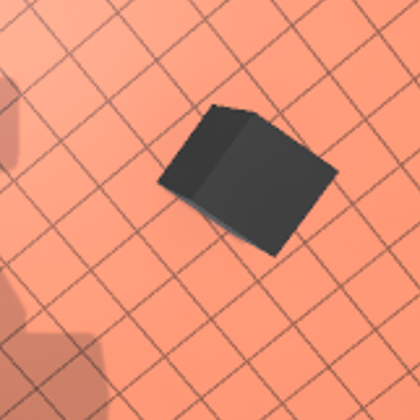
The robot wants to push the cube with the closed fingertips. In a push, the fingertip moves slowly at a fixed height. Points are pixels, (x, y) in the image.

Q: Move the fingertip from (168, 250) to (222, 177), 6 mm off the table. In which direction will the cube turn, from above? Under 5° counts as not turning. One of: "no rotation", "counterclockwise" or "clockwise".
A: no rotation
